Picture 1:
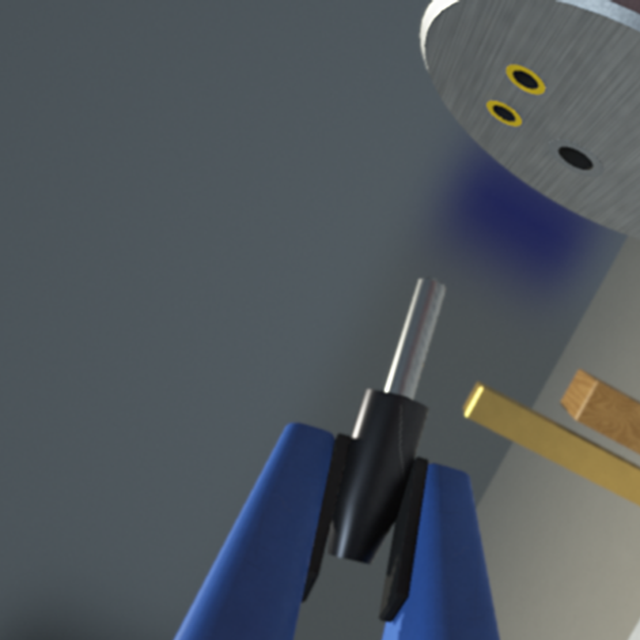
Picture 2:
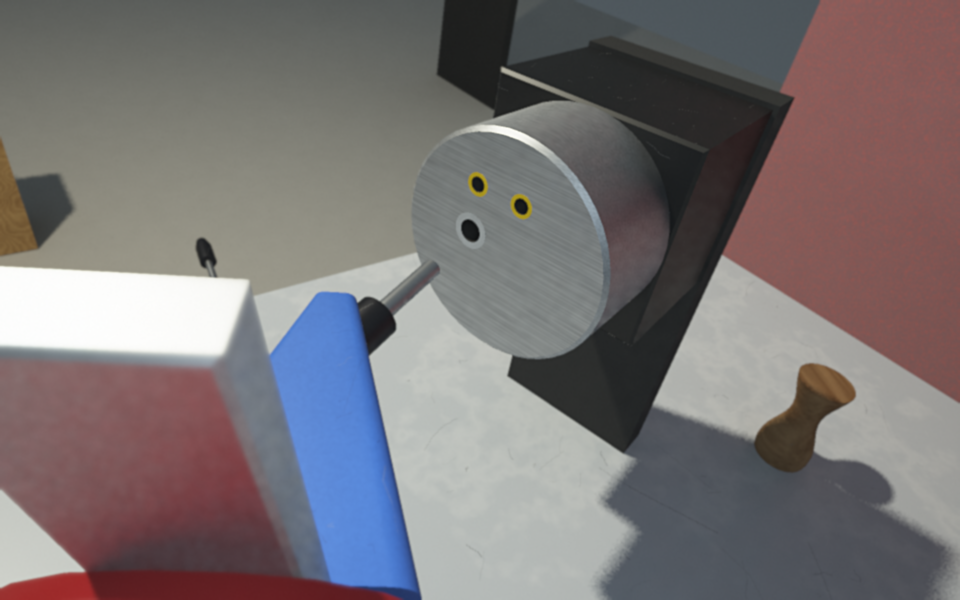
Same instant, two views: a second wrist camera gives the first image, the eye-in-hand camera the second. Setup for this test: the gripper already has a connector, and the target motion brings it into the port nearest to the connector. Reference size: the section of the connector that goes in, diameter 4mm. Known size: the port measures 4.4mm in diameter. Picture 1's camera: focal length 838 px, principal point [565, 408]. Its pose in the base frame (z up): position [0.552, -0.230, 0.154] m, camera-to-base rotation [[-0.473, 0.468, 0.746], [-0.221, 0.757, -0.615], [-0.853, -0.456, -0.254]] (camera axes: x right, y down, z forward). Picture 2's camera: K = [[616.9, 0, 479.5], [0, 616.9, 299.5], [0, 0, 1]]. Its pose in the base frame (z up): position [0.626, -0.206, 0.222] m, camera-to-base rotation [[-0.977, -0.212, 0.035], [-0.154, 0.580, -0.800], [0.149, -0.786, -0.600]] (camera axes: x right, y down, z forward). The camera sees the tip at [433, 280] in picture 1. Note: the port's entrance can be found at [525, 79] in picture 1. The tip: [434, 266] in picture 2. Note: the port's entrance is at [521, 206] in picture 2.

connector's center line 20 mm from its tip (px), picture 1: [393, 414]
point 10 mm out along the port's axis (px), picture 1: [496, 135]
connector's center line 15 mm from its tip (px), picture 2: [388, 306]
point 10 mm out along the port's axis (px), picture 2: [497, 219]
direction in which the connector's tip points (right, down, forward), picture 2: [0.56, -0.57, 0.60]
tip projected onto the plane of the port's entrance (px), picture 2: [527, 216]
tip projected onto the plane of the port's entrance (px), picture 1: [539, 79]
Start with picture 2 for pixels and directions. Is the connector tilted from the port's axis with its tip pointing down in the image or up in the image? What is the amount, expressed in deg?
11° up
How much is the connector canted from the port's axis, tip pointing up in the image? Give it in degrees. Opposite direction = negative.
+11
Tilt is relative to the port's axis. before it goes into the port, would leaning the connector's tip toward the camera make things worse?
yes
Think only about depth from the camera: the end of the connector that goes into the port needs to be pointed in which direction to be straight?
Away from the camera
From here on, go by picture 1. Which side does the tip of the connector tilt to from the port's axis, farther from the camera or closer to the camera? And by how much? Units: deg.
5° farther
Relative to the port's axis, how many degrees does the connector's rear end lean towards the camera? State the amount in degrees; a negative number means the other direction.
+5
